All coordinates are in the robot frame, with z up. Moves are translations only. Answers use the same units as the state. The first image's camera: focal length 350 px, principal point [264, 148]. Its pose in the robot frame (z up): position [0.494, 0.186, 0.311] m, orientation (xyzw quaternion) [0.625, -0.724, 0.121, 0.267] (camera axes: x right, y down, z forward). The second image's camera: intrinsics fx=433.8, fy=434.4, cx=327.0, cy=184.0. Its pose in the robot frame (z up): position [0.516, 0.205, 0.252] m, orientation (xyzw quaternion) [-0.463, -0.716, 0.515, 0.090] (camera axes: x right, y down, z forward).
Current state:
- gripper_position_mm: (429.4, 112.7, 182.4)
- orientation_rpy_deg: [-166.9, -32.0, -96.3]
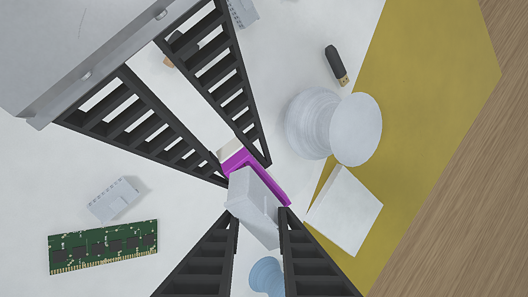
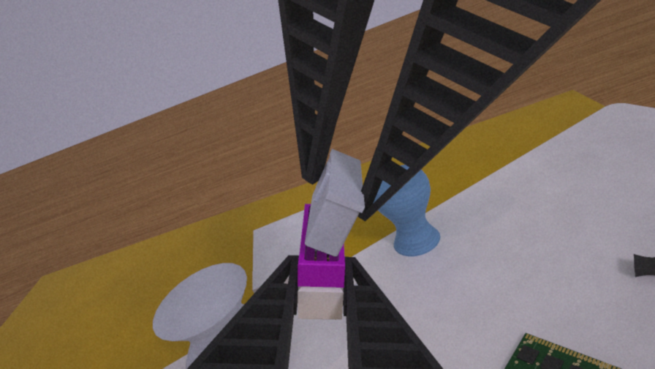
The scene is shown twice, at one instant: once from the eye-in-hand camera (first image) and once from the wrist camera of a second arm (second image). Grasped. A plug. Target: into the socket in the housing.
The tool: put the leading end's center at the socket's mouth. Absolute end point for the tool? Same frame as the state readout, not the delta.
(428.6, 109.6, 177.9)

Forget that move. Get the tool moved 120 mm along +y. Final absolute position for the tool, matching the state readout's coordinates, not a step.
(429.4, 232.7, 182.4)
